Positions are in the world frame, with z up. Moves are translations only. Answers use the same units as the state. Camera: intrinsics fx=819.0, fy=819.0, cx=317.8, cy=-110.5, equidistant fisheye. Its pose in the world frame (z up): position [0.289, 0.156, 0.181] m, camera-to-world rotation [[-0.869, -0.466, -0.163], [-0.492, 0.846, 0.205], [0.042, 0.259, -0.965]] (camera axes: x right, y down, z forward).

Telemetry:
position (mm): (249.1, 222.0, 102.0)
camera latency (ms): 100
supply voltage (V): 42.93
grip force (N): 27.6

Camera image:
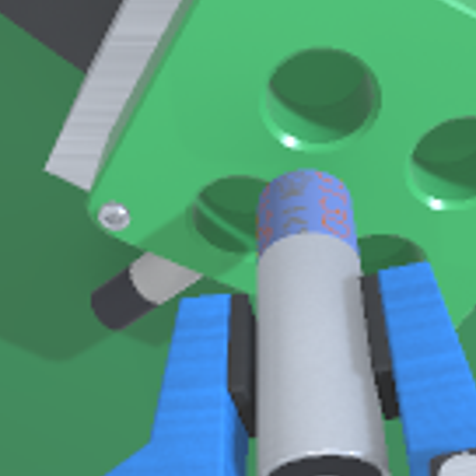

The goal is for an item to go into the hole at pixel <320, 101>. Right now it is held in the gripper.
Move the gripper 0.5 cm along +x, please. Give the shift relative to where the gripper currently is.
(5.0, 0.0, 0.0)
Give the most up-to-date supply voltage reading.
42.93 V
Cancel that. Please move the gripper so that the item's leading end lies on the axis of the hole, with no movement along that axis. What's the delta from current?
(4.7, -13.7, 0.0)
